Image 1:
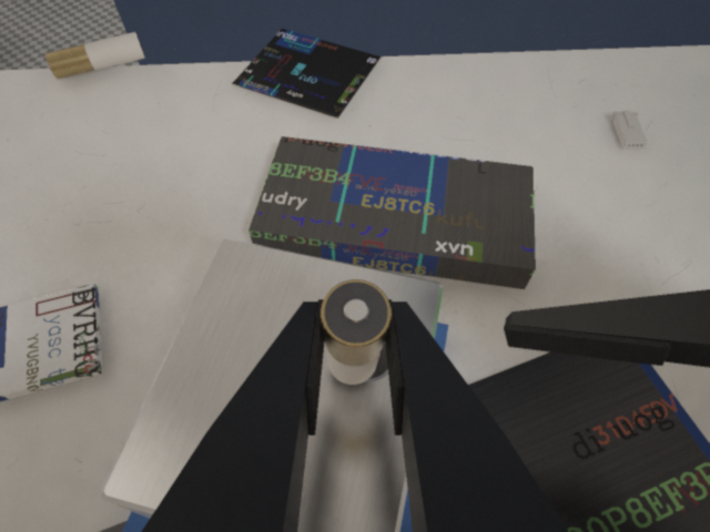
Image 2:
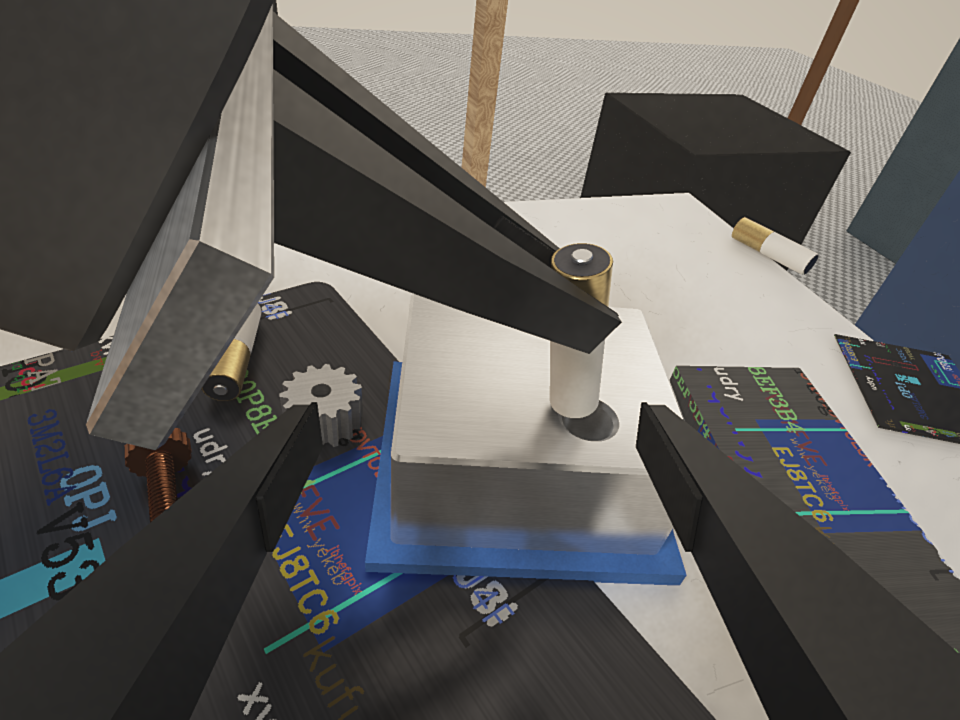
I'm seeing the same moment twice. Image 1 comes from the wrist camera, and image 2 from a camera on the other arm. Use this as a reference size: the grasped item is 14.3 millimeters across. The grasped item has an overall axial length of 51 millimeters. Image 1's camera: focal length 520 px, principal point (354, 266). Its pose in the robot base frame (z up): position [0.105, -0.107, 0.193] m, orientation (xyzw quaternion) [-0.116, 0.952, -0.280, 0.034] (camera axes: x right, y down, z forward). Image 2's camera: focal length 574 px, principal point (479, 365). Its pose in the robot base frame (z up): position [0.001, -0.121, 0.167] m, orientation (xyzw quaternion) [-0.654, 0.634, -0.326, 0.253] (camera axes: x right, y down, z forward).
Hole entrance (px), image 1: (367, 352)
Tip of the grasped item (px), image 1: (352, 360)
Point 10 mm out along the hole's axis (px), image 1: (367, 338)
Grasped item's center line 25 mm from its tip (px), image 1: (354, 340)
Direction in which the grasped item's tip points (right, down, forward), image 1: [-0.02, 0.36, 0.93]
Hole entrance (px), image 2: (588, 418)
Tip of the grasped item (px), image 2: (574, 400)
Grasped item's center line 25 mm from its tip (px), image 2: (577, 337)
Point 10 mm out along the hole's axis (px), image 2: (596, 393)
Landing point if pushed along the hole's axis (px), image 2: (571, 408)
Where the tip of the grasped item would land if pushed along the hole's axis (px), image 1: (352, 364)

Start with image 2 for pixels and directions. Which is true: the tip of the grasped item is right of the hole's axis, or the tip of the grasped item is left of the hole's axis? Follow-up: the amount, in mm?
5.6 mm left

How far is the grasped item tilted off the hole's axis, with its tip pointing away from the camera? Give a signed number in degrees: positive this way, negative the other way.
8

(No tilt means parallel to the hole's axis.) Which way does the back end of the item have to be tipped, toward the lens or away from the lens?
Away from the lens

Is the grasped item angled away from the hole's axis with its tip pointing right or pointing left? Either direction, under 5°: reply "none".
Right

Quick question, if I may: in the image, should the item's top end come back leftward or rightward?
It should come back 9° rightward.

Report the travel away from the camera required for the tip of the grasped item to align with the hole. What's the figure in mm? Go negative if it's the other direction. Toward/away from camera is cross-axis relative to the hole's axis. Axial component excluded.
-1.4
